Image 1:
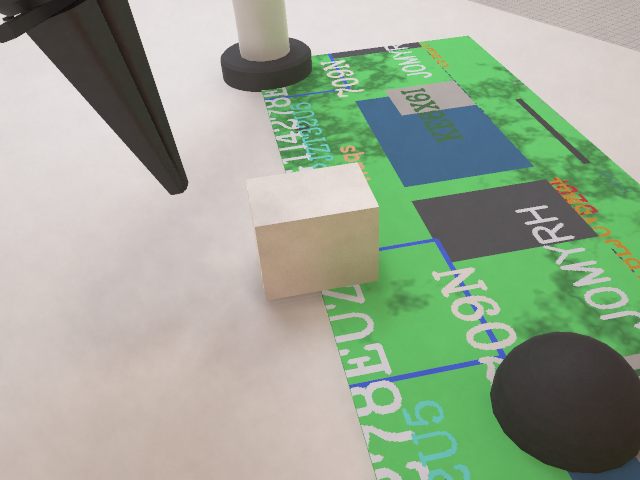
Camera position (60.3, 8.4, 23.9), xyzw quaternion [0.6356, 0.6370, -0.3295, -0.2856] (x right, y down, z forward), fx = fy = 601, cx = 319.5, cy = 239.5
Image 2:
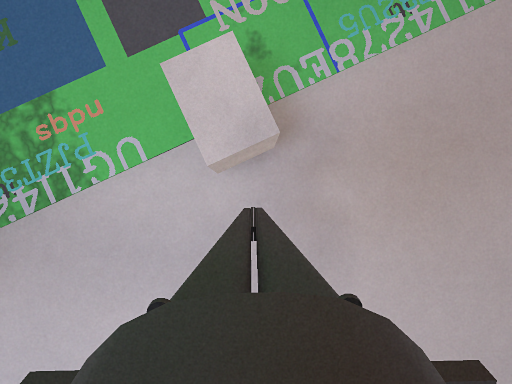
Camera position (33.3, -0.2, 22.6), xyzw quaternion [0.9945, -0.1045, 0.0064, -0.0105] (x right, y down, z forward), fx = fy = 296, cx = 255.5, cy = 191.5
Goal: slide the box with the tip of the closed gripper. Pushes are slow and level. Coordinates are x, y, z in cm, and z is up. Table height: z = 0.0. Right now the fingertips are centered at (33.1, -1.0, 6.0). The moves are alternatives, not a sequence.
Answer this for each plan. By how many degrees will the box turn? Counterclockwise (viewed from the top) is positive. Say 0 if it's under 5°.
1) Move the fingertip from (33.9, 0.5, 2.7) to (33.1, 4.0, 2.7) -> 0
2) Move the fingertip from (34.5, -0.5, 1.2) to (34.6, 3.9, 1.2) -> 10
